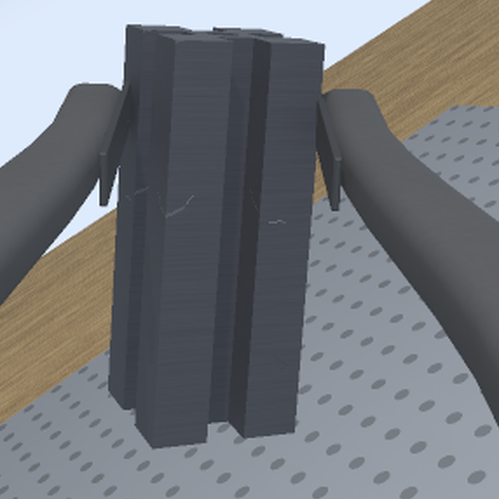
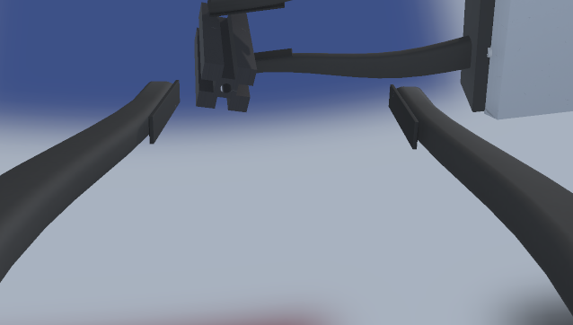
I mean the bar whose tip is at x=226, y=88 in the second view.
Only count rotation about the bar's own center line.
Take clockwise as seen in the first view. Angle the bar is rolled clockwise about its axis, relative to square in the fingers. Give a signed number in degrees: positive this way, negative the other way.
-22
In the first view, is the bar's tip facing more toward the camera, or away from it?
away
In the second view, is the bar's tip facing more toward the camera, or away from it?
toward
